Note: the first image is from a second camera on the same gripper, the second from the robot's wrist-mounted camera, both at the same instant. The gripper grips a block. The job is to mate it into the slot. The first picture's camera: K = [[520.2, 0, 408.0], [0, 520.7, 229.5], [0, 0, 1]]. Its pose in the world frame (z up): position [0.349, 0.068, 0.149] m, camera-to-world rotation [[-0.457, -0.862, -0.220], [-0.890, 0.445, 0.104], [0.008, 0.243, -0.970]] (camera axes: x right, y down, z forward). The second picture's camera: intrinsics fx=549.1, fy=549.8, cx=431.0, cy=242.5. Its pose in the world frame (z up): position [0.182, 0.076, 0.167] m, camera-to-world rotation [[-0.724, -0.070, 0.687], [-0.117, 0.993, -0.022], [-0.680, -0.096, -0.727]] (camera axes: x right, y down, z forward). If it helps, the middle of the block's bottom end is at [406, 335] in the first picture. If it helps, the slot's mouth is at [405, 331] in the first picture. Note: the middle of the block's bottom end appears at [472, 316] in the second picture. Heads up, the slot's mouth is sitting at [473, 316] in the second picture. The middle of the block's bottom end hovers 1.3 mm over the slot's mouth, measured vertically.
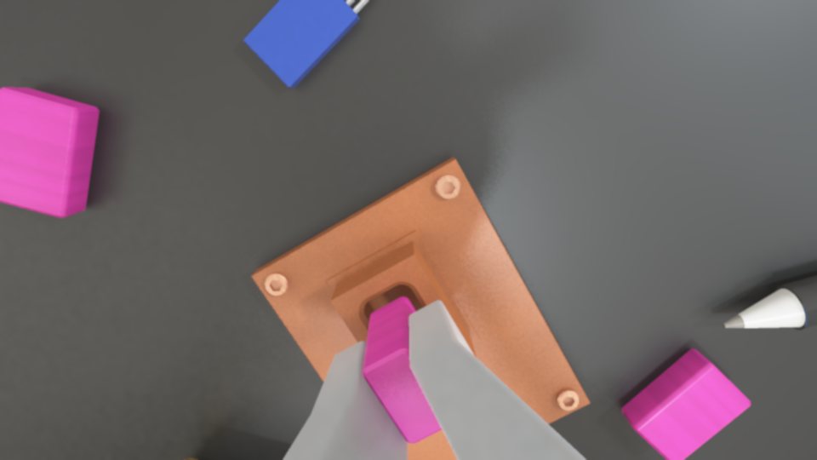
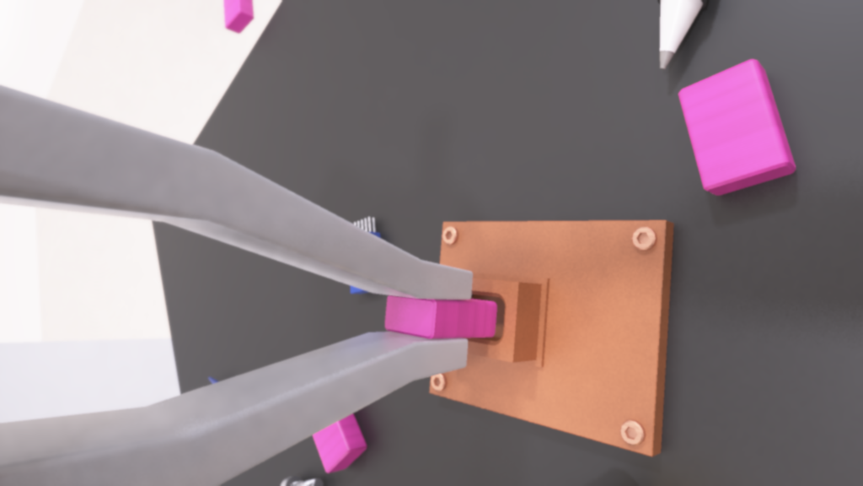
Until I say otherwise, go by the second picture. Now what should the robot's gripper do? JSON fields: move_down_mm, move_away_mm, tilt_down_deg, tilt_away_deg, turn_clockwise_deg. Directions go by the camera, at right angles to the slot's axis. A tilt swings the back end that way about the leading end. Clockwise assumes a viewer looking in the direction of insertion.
{"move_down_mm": -0.1, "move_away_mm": 0.7, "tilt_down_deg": 1, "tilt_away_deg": 0, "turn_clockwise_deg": 0}

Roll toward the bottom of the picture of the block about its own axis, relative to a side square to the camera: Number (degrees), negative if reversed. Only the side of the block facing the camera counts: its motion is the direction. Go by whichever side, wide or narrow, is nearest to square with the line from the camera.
6
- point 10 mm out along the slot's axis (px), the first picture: [405, 348]
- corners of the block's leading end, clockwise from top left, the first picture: [371, 315], [404, 297], [440, 355], [408, 372]
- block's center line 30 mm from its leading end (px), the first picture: [408, 398]
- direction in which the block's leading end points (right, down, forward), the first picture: [-0.02, -0.24, 0.97]
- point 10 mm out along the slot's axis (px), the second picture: [453, 316]
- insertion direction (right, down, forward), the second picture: [0.68, 0.10, 0.73]
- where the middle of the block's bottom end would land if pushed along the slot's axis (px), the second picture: [474, 316]
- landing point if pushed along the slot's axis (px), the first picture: [406, 333]
